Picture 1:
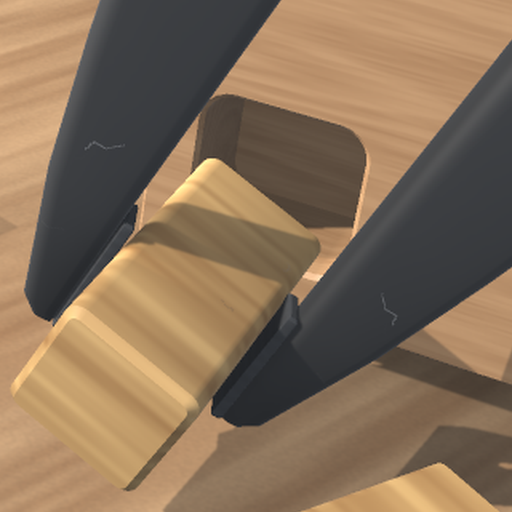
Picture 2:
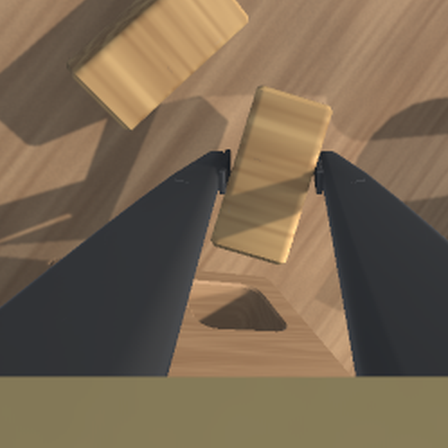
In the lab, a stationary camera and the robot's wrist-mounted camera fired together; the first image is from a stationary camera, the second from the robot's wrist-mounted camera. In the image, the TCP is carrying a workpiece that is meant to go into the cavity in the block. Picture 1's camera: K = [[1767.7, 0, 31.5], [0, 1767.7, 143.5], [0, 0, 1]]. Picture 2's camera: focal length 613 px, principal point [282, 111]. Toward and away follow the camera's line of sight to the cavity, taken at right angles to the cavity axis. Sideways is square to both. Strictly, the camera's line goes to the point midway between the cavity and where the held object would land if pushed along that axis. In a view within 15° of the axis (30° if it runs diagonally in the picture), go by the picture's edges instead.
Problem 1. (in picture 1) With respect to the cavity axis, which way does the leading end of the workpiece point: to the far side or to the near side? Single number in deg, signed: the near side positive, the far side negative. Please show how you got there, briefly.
If it were straight, the workpiece would be seen about 34° from end-on
It's seen about 38° from end-on
Its tail end leans 38 - 34 = 4° to the far side, so its leading end points to the near side
So: 4
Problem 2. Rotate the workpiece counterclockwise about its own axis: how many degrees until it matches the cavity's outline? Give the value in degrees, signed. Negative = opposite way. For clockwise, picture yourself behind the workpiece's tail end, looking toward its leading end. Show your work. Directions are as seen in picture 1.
Across its leading end, its midline runs from [185, 200] to [285, 280]
Matched to the cavity, that would run from [177, 220] to [294, 260]
So it's rolled about 24° clockwise
So: 24
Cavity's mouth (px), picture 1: [274, 188]
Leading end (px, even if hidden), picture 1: [235, 240]
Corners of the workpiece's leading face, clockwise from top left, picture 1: [215, 158], [319, 241], [253, 318], [155, 239]
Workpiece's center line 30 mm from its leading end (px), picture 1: [126, 370]
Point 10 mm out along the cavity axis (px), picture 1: [248, 222]
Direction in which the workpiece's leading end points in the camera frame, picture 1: [0.48, -0.43, 0.76]
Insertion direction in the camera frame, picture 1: [0.44, -0.40, 0.81]
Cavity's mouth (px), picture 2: [231, 304]
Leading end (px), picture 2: [247, 246]
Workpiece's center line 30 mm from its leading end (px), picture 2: [285, 123]
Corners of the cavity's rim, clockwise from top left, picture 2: [175, 279], [254, 285], [290, 330], [202, 326]
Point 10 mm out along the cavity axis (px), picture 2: [242, 264]
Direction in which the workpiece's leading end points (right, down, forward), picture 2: [-0.29, 0.96, 0.04]
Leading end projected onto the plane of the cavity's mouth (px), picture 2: [230, 303]
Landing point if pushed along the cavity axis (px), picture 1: [274, 190]
